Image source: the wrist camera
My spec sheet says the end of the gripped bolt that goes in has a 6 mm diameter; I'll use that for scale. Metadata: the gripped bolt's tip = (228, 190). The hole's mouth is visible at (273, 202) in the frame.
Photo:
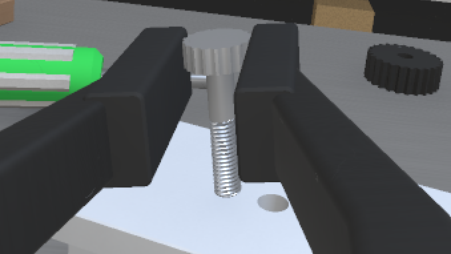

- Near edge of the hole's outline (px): (272, 211)
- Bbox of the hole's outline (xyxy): [257, 194, 288, 211]
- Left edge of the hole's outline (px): (257, 201)
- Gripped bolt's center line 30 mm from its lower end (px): (219, 60)
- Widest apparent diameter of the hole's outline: 32 px
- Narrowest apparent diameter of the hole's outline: 18 px
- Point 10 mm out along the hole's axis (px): (278, 161)
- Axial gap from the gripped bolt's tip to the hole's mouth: 1.9 mm
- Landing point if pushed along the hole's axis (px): (227, 198)
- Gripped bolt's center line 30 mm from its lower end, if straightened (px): (243, 61)
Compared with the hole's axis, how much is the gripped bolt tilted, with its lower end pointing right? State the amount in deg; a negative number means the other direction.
9
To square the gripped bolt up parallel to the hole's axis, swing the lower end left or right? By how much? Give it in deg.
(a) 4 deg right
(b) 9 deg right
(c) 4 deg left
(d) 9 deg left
d
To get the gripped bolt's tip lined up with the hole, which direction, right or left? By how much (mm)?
Right, 10.1 mm
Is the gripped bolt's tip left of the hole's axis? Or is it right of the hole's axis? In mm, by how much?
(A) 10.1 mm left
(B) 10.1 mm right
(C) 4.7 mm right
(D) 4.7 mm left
A
